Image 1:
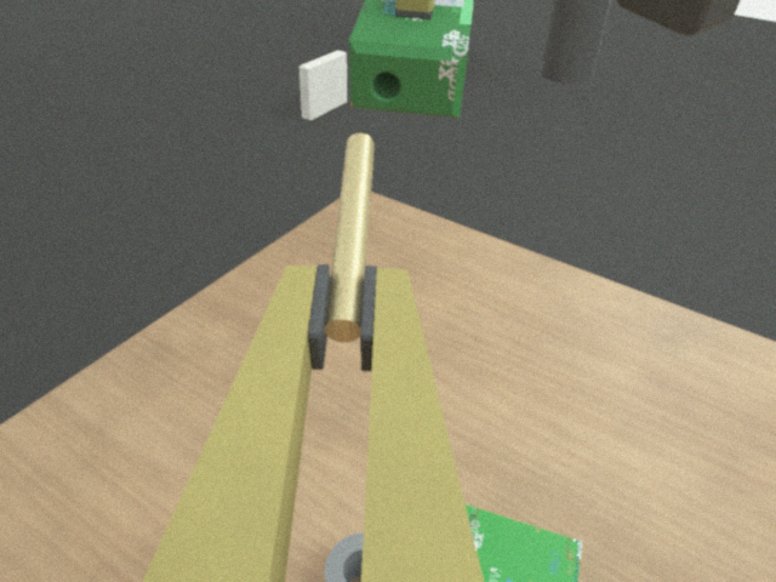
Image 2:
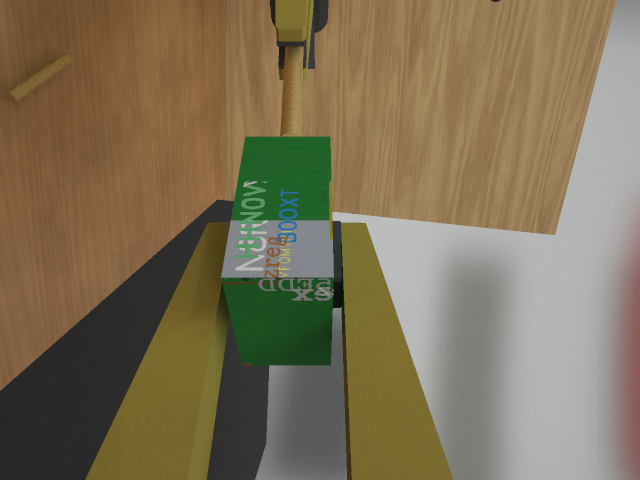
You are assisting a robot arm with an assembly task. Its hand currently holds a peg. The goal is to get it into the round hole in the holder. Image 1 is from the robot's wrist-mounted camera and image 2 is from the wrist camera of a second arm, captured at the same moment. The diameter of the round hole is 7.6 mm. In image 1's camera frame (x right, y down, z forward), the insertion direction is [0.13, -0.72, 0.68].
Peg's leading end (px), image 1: [360, 145]
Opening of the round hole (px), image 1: [386, 86]
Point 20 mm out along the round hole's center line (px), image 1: [374, 127]
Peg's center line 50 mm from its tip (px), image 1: [345, 305]
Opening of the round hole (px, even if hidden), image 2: [287, 196]
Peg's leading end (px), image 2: [290, 140]
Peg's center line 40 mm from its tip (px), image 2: [293, 61]
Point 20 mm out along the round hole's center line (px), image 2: [290, 149]
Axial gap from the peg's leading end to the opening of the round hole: 27.3 mm
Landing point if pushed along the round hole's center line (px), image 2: [286, 203]
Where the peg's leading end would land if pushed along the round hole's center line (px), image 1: [377, 87]
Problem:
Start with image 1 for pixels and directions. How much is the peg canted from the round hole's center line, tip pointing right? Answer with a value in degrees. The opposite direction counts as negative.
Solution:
-6
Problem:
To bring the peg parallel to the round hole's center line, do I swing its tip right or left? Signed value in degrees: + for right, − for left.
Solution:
6
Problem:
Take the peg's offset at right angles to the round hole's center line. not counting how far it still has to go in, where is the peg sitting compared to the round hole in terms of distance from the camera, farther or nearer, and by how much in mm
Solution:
farther, 1.0 mm
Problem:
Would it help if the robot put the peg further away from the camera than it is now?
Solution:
No
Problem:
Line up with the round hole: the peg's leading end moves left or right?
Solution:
Right
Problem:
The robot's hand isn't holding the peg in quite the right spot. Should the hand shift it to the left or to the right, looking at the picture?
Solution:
It should shift it to the right.
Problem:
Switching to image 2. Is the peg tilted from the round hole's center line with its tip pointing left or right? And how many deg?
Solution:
Right, 1°
